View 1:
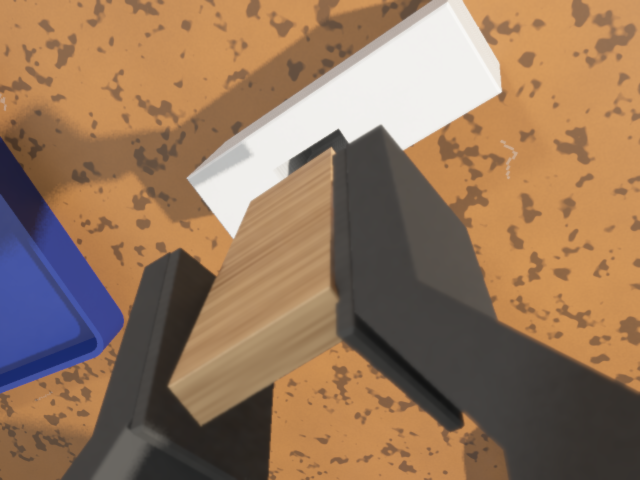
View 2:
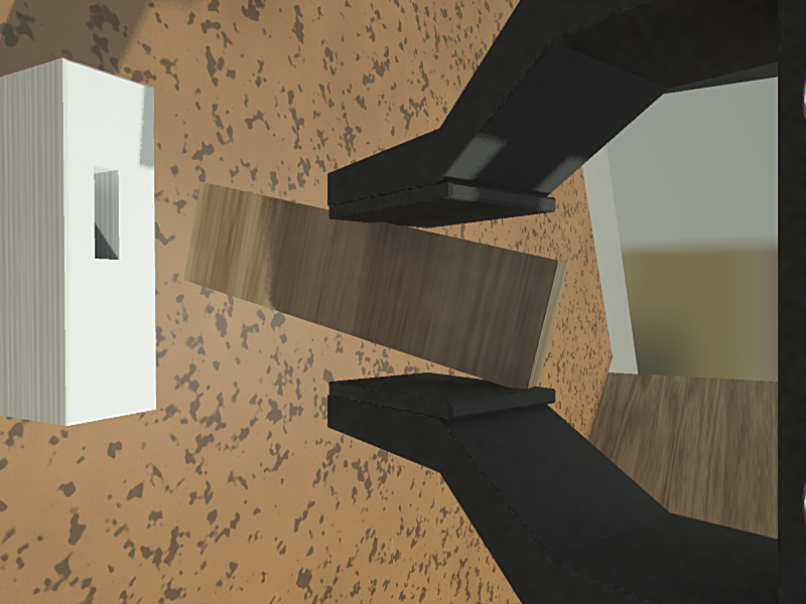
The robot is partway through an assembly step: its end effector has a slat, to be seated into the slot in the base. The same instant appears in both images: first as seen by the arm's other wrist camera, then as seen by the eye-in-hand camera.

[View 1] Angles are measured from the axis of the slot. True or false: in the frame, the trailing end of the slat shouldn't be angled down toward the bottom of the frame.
False
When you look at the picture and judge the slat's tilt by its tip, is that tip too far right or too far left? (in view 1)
The tip is too far left.
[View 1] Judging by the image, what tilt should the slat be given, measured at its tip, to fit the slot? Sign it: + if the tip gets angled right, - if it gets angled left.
11°
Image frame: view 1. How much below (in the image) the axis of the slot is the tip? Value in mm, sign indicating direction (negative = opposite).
-5.0
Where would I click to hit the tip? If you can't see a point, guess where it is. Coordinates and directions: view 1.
(298, 185)
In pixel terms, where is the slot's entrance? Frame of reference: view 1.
(311, 159)
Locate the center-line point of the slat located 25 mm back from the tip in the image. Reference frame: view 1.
(291, 217)
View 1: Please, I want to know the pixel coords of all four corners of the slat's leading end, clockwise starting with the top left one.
(250, 200), (331, 147), (346, 170), (266, 222)
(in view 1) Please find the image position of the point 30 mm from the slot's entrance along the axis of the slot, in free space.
(282, 203)
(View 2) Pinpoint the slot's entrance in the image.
(106, 213)
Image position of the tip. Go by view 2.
(202, 232)
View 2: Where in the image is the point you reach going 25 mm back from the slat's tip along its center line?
(287, 255)
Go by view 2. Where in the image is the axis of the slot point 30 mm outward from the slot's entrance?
(193, 204)
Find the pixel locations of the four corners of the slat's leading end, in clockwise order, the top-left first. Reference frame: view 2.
(199, 181), (221, 185), (204, 280), (183, 279)
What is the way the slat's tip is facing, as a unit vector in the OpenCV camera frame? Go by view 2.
[-0.84, -0.24, 0.48]
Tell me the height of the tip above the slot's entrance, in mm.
30.6
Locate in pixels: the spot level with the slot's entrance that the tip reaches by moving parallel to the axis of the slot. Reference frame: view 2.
(113, 238)
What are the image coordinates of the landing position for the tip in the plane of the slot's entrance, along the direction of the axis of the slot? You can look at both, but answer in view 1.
(326, 142)
